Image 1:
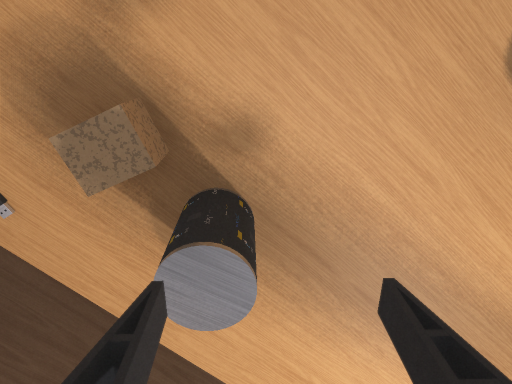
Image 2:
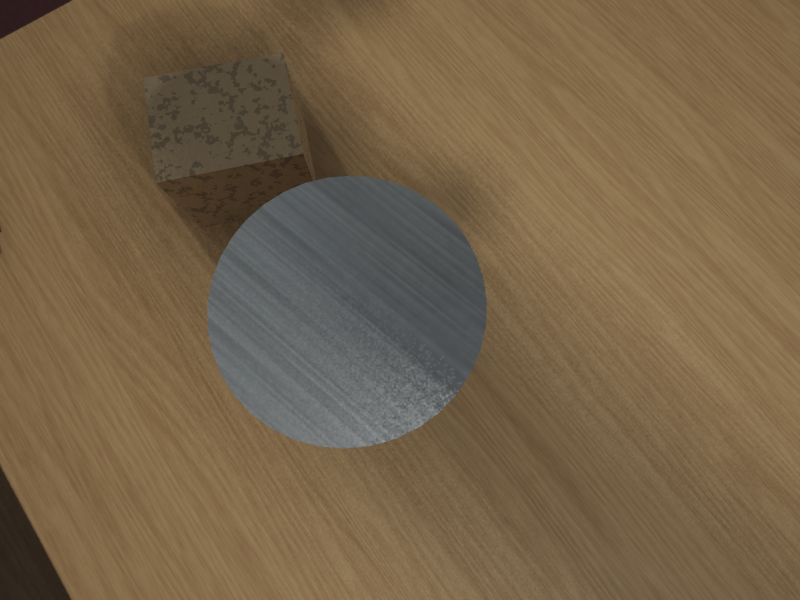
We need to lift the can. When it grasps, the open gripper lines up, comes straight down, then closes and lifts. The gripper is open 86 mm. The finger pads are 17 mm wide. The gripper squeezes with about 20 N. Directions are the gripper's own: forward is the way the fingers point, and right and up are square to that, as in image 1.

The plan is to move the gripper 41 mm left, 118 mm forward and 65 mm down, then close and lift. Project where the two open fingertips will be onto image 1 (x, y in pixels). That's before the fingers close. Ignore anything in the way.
[154, 267] and [263, 266]

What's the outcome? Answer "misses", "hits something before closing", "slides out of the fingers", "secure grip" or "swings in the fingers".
secure grip

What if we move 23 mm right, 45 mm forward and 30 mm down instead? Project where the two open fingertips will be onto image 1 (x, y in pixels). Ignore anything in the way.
[230, 288] and [383, 286]

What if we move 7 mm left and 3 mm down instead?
[147, 305] and [361, 302]

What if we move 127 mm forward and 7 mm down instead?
[204, 194] and [317, 194]

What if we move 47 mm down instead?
[175, 383] and [366, 380]
